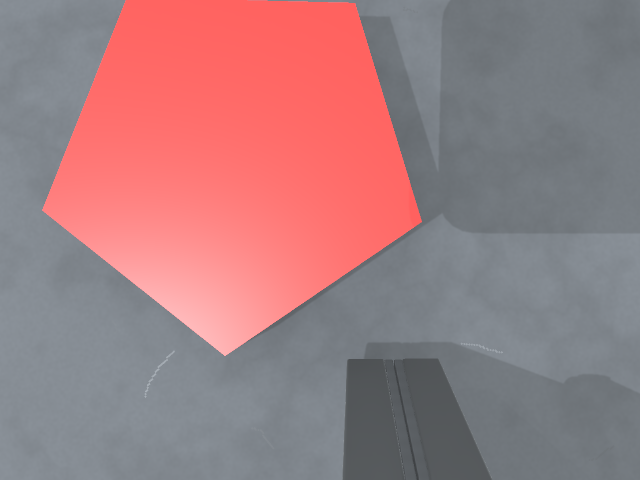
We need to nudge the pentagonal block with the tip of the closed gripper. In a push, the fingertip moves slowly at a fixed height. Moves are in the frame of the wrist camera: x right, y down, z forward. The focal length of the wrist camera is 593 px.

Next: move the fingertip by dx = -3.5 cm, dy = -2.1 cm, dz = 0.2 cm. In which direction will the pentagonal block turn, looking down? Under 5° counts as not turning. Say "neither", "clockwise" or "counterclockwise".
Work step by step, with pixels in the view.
The push goes from [392, 386] to [173, 251].
In the view, it goes mostly left.
The center of mass is at [240, 164].
The push's line passes below the center of mass.
Pushing left, below the center of mass, turns it clockwise.
Answer: clockwise
